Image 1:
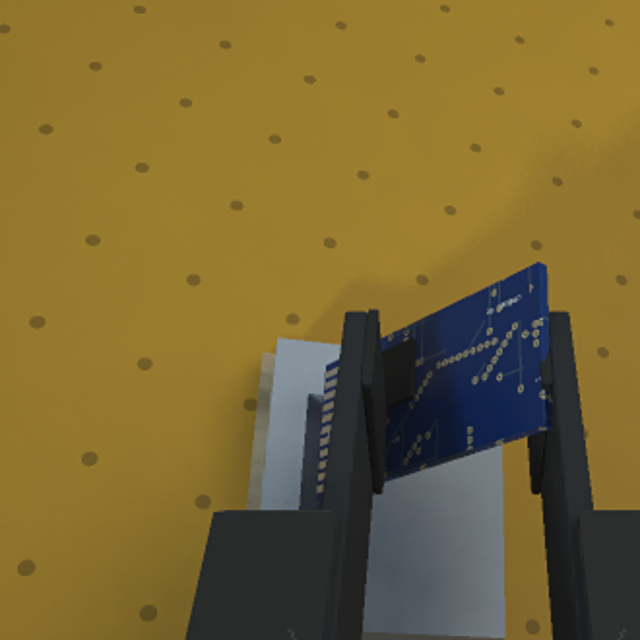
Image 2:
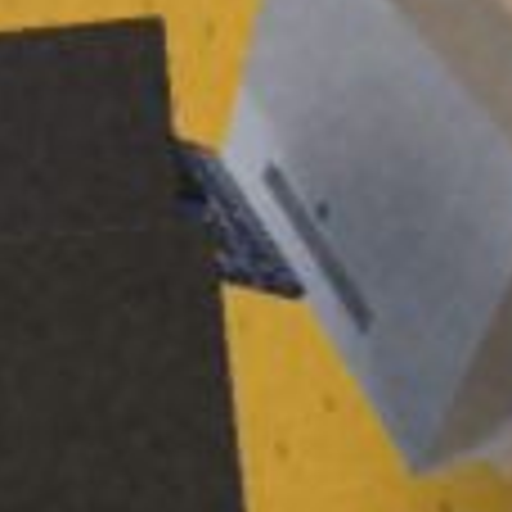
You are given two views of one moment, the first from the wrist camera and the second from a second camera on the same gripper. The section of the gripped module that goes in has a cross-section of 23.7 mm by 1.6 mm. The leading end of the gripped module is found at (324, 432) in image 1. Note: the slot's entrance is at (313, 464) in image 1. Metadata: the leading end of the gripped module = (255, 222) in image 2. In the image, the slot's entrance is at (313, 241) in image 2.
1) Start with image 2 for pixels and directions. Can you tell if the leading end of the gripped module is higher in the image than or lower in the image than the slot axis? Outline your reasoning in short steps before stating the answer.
Tip at (255, 222), slot at (313, 241)
Gap along the axis ≈ 5.9 mm
Pushed straight in, it lands at (300, 213)
Its miss has a component of 29.4 px toward the top of the picture
Scale that way ≈ 8.71 px/mm
Offset = 29.4 / 8.71 = 3.4 mm
So: higher
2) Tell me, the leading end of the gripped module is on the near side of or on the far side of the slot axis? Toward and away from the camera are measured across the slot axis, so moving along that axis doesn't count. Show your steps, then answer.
Image 2: tip at (255, 222), slot at (313, 241)
Image 1: tip at (324, 432), slot at (313, 464)
Let g be the gap along the axis, d the offset away from image 2's camera, and s the offset downward in image 2
s ≈ -3.4 mm
In image 2 it looks 6.0 mm out along the axis: 0.88 g + 0.47 d + 0.01 s = 6.0
In image 1 it looks 0.0 mm across the axis (right is positive): -0.88 d - 0.47 s = 0.0
Solving: g = 5.9 mm, d = 1.8 mm
So: far side
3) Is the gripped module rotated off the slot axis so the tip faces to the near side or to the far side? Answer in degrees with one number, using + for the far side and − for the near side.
25
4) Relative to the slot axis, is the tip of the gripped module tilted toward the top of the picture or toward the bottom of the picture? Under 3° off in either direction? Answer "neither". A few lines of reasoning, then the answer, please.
Tip at (255, 222)
10 mm back along its center line: (195, 204)
If it were straight, that would be at (176, 236)
The difference has a component of 27.9 px toward the top of the picture
At about 9.02 px/mm, that's 27.9 / 9.02 = 3.1 mm
Its tail end leans asin(3.1 / 10) = 18° that way, so its tip points toward the bottom of the picture
So: down
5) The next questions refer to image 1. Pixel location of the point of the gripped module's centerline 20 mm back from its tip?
(403, 399)
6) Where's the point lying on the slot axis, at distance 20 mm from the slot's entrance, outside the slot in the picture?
(327, 421)
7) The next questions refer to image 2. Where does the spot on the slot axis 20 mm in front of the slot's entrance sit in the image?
(154, 271)
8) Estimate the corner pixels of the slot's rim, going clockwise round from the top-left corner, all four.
(268, 154), (372, 313), (363, 337), (261, 177)
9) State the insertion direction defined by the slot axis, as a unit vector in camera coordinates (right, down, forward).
[0.94, -0.15, 0.31]
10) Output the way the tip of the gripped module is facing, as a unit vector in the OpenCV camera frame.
[0.75, 0.23, 0.61]
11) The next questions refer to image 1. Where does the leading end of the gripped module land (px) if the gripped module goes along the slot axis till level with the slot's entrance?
(320, 444)
